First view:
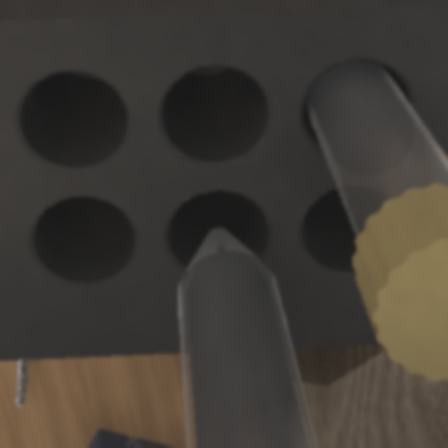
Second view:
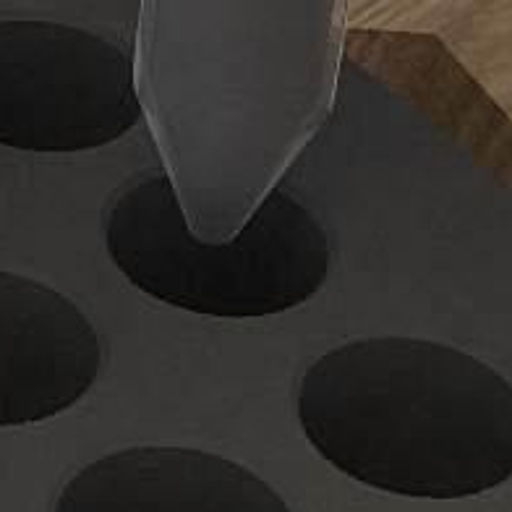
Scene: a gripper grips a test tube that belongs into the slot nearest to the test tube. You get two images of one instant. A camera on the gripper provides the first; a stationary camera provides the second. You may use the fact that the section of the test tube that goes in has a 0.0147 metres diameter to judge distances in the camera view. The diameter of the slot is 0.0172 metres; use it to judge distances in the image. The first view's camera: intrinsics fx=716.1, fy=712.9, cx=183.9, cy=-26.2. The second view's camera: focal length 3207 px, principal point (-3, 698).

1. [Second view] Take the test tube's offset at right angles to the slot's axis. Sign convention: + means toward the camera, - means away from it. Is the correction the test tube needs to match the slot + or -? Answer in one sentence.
The correction is -.
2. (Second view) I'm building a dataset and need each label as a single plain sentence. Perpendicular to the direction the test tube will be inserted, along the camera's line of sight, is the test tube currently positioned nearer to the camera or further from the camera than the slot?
It is positioned nearer to the camera.
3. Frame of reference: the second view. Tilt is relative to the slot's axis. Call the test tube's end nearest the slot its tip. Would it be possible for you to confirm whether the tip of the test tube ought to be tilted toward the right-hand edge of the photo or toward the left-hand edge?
It ought to be tilted toward the left-hand edge.
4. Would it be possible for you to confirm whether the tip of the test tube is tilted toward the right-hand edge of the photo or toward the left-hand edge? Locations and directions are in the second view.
It is tilted toward the right-hand edge.
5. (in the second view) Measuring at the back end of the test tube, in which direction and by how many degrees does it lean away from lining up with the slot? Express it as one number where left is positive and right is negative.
+2°
